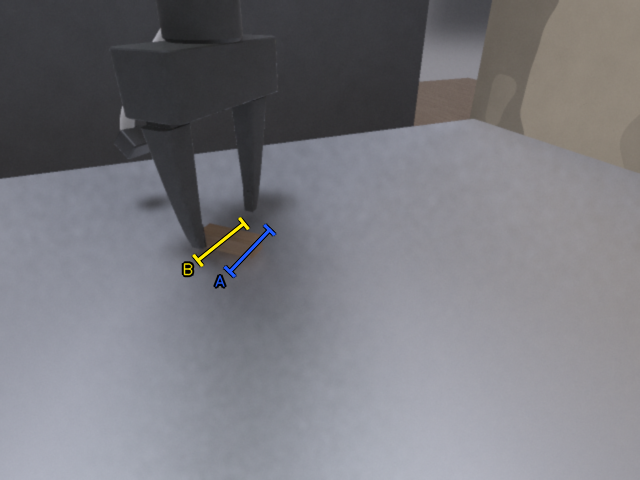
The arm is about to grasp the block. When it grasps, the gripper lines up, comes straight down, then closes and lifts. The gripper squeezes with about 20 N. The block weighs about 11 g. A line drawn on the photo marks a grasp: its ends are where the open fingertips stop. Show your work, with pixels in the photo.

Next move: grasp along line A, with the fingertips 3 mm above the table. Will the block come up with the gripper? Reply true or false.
Open fingertips: (229, 271) and (269, 229)
Way in: clear.
The fingers overlap it by 12 mm from their tips.
Width at the pads: 19 mm
Once gripped, the pads press on it head-on.
Weight: about 11 g
Center of mass: (229, 240), 23 mm horizontally from the middle of where it's gripped
The pads can hold that.
Answer: true
